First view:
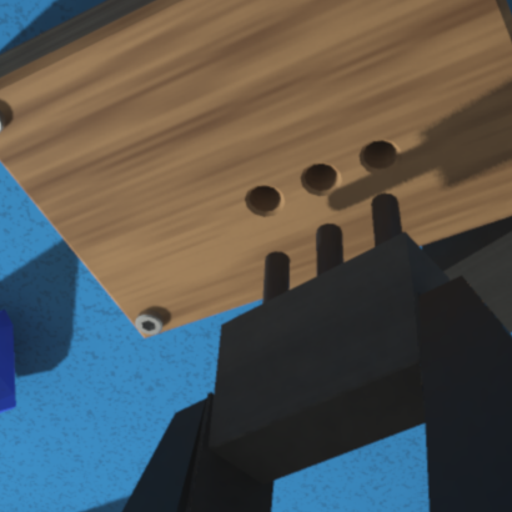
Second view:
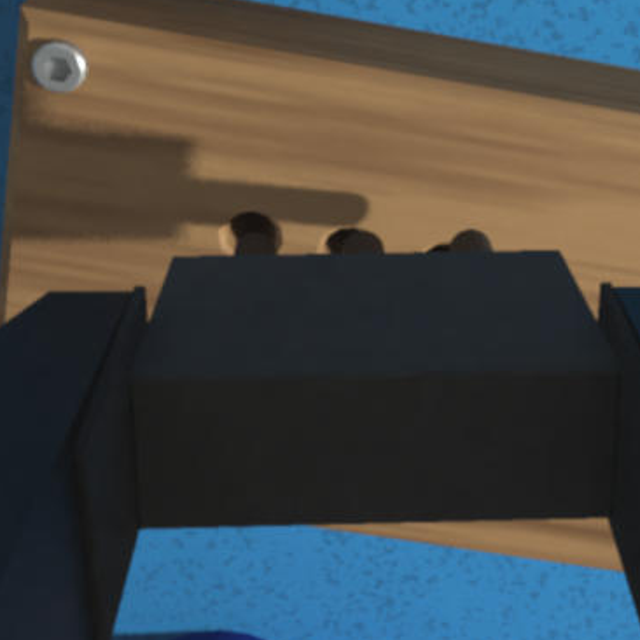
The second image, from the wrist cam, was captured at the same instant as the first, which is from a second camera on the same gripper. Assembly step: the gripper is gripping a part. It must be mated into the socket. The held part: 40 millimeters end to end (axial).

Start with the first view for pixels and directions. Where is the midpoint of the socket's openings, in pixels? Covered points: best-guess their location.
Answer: (321, 179)
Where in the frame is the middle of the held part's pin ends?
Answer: (329, 232)
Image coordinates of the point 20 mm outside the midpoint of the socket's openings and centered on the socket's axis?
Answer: (317, 246)
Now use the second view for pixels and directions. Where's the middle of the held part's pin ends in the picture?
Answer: (363, 250)
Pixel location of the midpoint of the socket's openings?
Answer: (348, 253)
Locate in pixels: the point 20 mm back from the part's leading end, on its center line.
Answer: (368, 332)
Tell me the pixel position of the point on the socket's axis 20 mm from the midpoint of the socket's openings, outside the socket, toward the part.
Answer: (345, 347)
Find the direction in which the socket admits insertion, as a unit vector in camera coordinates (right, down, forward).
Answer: [0.00, -0.35, 0.94]
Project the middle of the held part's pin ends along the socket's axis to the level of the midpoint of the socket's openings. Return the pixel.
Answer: (363, 213)
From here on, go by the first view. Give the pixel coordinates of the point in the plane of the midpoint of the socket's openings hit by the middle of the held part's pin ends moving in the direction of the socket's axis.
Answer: (330, 203)
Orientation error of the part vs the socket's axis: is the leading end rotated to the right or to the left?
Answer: Left
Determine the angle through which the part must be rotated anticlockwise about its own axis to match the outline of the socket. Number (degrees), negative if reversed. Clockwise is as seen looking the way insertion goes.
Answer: -10.7
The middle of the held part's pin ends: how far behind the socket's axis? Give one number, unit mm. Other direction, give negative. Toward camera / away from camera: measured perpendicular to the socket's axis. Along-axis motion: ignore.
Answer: 5.4
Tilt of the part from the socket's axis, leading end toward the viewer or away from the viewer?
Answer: Toward
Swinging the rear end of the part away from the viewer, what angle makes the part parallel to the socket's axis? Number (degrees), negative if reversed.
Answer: -6.2
